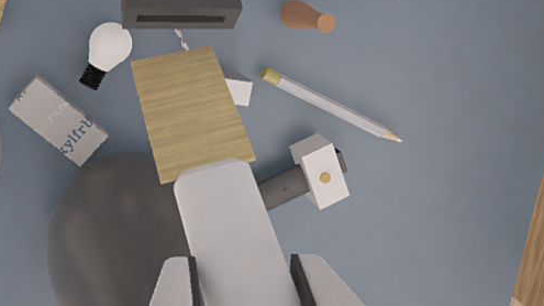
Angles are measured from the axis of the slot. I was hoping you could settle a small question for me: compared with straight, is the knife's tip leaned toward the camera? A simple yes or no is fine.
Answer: No

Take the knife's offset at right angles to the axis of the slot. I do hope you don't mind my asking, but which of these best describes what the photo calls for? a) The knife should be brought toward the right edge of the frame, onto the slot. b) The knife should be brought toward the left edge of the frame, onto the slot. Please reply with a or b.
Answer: a

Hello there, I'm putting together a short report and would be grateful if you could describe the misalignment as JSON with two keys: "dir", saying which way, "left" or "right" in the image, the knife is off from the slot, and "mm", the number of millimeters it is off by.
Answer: {"dir": "left", "mm": 4.1}

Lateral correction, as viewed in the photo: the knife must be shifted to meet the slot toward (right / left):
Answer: Right

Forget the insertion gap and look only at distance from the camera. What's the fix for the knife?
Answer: Move it toward the camera.

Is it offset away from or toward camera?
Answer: Away

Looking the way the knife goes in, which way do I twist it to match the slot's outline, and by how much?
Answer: Clockwise, 7°

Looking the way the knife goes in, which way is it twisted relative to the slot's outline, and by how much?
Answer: Counterclockwise, 7°

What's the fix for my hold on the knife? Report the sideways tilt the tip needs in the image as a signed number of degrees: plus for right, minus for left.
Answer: 10°
